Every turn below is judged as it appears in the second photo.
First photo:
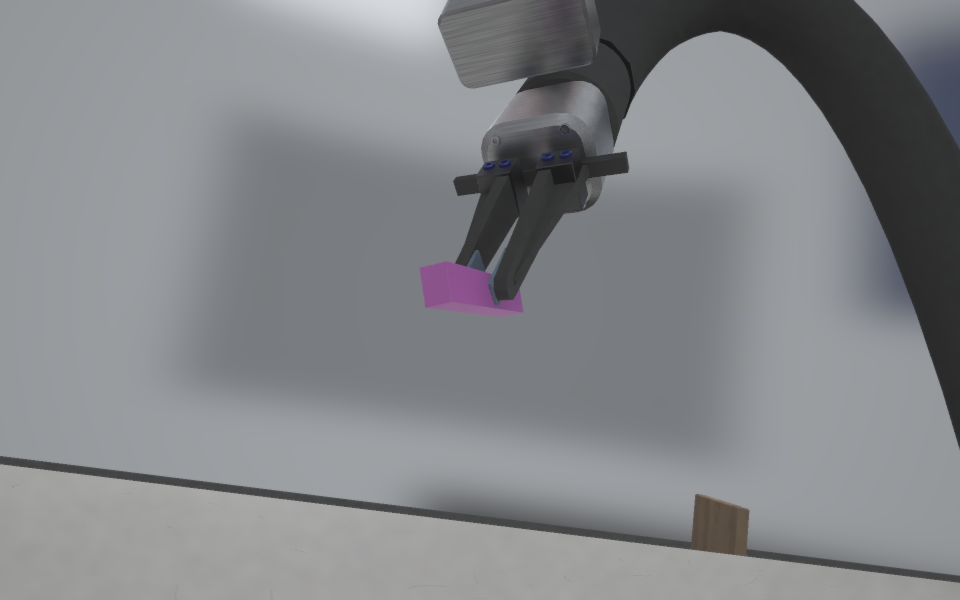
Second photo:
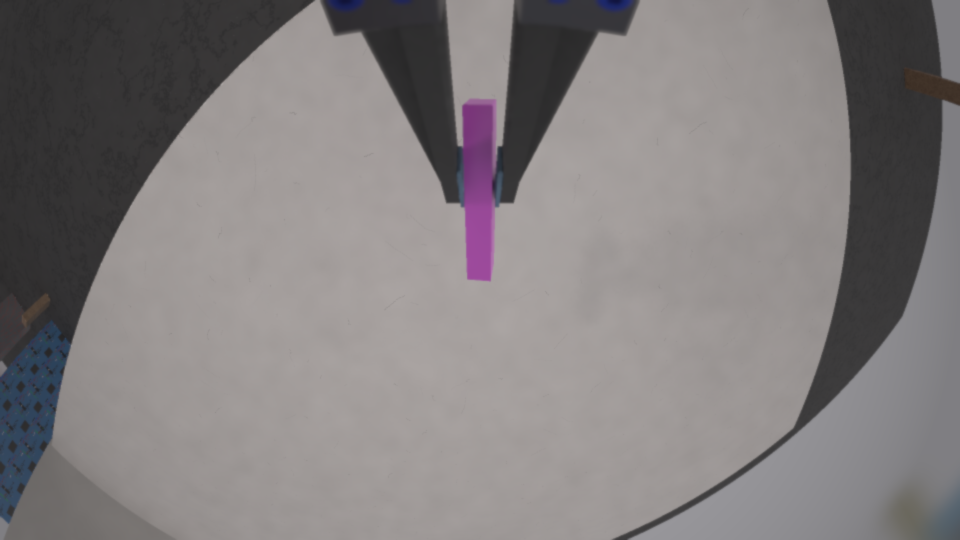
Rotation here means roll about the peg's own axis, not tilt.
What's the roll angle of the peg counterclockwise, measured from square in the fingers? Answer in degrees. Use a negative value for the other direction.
-8
